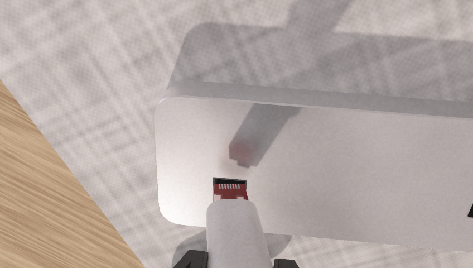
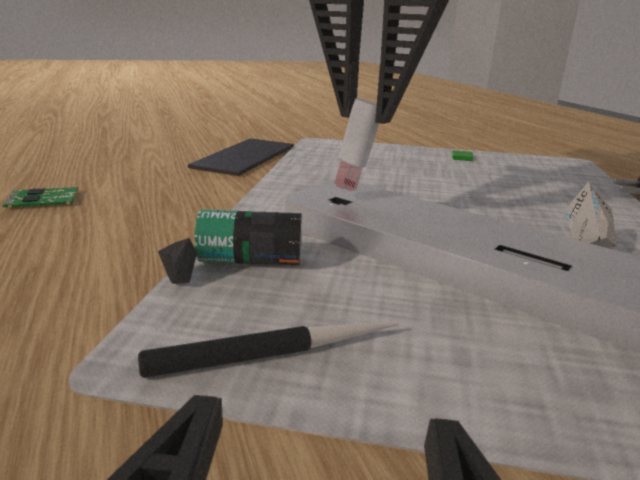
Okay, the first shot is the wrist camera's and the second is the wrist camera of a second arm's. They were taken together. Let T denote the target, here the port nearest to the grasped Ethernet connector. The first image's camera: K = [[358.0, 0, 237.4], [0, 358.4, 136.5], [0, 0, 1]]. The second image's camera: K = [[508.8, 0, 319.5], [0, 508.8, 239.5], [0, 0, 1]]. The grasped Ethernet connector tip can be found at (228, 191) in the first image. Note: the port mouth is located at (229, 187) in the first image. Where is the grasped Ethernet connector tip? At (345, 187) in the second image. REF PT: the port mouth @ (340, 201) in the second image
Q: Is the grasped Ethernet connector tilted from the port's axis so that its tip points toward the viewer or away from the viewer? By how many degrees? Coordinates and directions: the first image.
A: Away, 9°

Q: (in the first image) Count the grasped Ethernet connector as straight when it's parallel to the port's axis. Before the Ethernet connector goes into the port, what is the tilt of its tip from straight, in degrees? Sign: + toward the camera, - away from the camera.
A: -9°

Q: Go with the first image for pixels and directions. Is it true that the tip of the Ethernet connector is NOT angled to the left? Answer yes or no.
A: no

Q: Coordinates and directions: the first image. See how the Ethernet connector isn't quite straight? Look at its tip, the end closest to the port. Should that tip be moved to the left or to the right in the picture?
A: Right

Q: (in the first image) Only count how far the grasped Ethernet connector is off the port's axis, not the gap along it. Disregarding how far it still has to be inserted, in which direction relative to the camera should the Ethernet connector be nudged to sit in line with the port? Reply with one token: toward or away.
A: away

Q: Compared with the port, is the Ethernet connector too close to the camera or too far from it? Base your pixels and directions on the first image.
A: Too close
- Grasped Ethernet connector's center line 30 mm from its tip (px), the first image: (235, 241)
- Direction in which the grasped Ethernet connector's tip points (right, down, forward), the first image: [-0.10, -0.35, 0.93]
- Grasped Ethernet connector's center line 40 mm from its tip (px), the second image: (364, 119)
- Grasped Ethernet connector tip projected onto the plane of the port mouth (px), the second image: (344, 199)
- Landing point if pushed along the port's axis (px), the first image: (230, 179)
